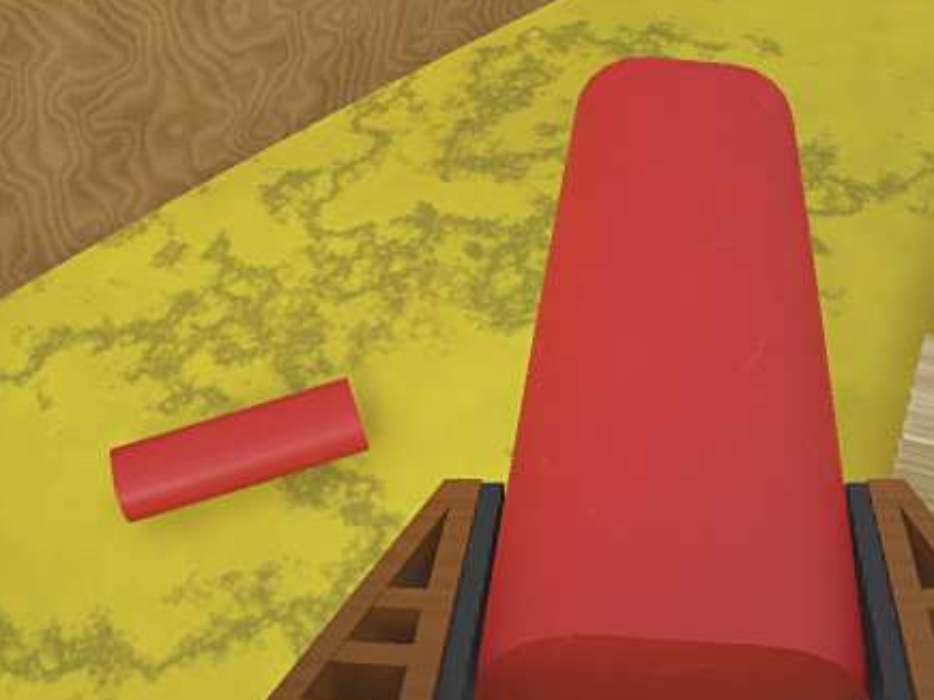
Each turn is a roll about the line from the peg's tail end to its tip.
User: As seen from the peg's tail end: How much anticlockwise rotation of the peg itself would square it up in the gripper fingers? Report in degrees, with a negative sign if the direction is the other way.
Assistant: +5
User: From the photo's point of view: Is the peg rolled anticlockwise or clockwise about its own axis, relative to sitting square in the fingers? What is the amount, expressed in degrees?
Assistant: 5° clockwise
